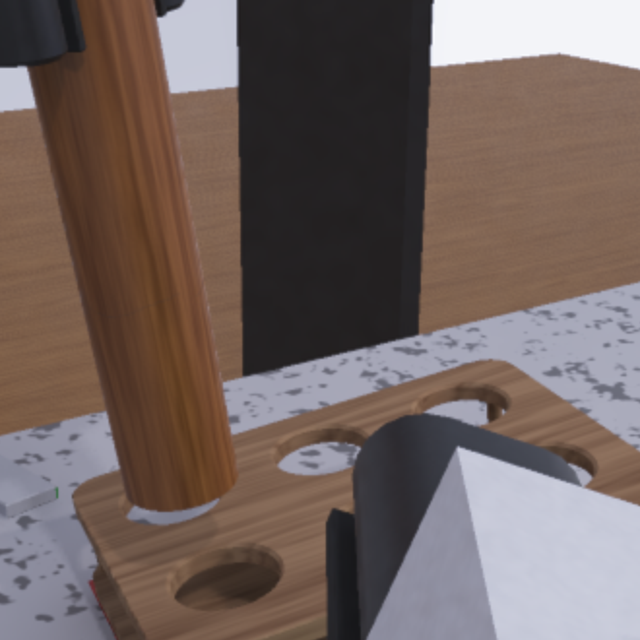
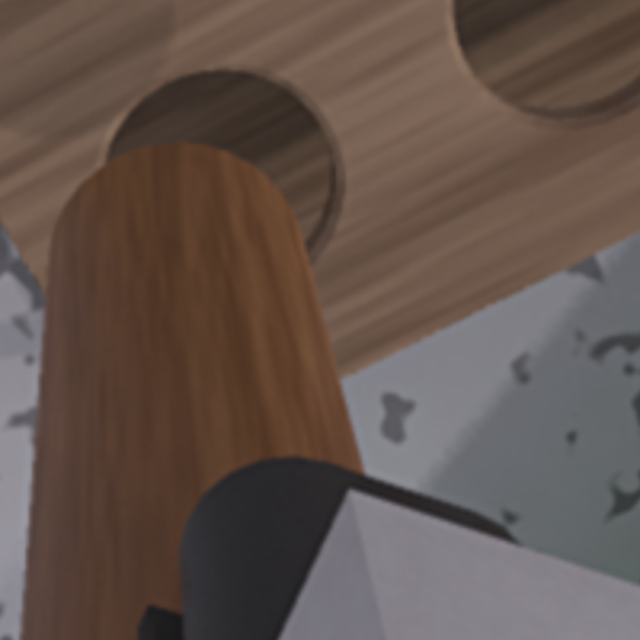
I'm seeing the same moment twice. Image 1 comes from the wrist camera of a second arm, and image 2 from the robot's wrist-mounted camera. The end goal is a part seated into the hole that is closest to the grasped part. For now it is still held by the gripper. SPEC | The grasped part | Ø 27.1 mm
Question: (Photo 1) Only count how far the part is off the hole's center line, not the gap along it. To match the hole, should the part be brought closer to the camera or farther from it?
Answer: Closer
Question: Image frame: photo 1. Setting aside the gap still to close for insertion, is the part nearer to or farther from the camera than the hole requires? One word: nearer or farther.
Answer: farther
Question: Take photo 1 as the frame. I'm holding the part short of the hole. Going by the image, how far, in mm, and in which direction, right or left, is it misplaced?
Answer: 5.7 mm, left
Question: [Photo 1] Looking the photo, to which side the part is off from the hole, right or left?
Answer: Left
